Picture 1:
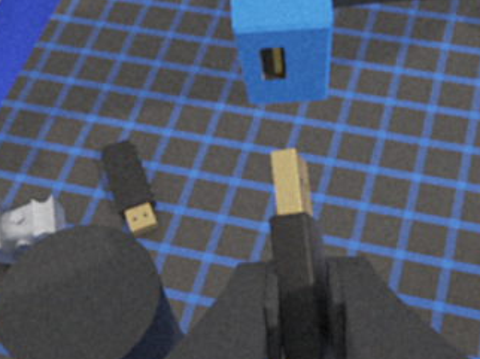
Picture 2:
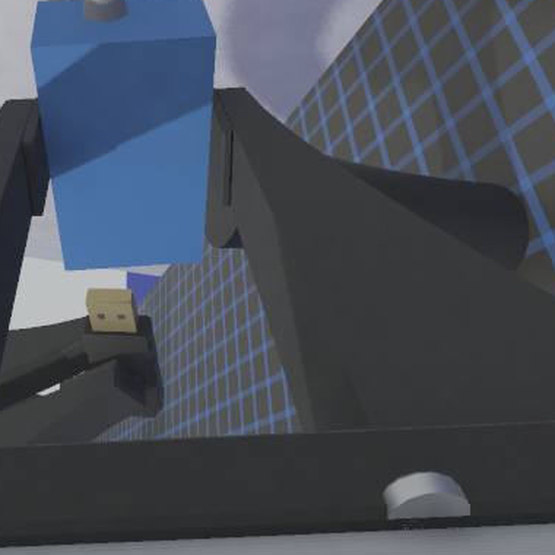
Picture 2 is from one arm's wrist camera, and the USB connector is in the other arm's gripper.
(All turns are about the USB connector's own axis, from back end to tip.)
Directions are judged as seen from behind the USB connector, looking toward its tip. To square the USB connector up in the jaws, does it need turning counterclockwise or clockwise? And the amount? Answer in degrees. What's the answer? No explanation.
Clockwise, 10°
